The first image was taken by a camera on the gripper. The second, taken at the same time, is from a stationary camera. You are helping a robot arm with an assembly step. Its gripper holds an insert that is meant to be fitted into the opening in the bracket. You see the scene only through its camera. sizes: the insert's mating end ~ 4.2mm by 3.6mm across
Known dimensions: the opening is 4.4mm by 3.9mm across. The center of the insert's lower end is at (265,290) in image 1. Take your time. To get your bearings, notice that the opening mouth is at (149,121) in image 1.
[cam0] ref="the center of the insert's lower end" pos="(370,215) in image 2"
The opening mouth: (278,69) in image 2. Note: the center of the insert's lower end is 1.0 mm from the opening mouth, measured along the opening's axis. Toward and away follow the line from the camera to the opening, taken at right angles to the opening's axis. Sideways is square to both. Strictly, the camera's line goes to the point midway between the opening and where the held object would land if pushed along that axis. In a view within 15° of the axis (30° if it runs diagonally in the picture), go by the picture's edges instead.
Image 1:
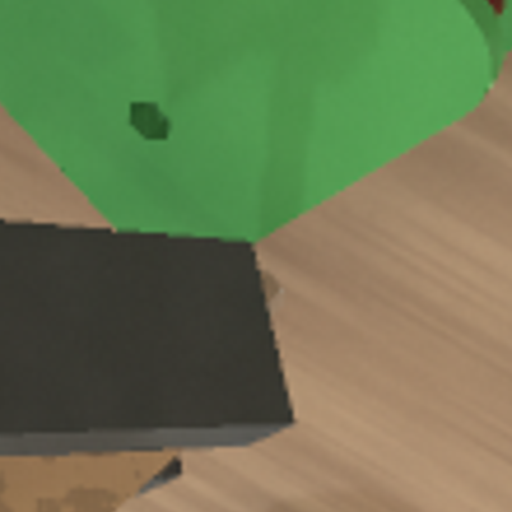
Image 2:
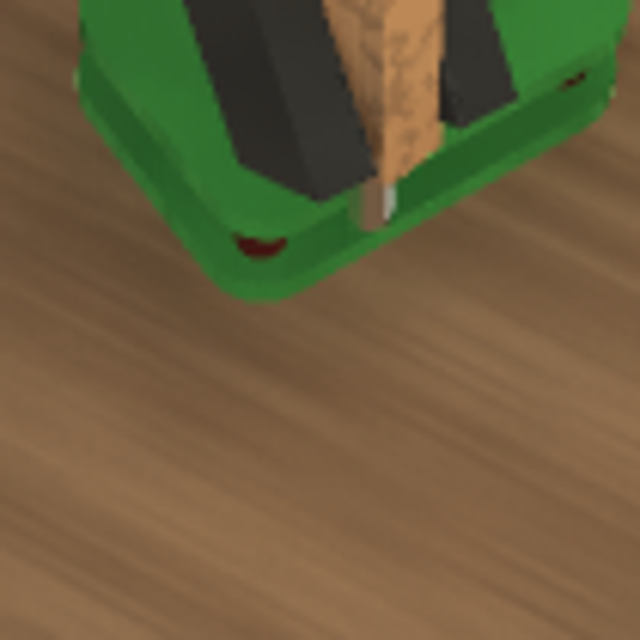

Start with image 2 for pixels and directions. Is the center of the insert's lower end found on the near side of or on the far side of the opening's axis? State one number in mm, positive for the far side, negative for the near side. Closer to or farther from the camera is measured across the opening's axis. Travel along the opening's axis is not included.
-15.4
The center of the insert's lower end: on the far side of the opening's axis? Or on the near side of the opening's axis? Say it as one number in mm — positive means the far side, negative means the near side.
-15.4
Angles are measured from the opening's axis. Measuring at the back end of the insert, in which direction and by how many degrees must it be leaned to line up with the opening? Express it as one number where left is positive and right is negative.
-5°
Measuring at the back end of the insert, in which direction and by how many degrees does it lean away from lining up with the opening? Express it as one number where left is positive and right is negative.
+5°
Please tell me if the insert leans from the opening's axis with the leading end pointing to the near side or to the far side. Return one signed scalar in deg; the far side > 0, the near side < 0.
-8
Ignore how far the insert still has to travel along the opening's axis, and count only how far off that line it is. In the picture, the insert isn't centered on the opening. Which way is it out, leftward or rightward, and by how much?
Rightward, 9.8 mm
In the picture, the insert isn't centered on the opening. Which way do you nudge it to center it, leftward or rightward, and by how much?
Leftward, 9.8 mm
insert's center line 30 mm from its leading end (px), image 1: (60,461)
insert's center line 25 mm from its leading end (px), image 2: (366,30)
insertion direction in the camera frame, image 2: [0.05, 0.38, 0.92]
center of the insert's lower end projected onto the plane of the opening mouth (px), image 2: (369,221)
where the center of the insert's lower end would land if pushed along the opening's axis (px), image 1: (270,283)
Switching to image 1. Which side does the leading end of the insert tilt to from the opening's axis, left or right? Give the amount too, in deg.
right, 9 degrees
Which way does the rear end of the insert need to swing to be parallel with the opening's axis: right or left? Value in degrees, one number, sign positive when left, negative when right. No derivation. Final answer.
-9
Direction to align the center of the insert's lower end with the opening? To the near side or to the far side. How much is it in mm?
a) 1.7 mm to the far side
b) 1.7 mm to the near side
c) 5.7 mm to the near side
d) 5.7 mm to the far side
c
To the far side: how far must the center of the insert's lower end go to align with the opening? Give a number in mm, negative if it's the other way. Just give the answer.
-5.7
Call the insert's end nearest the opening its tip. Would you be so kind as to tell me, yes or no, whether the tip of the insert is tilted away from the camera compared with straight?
Yes
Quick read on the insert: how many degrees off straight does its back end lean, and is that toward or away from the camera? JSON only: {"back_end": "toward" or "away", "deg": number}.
{"back_end": "toward", "deg": 3}
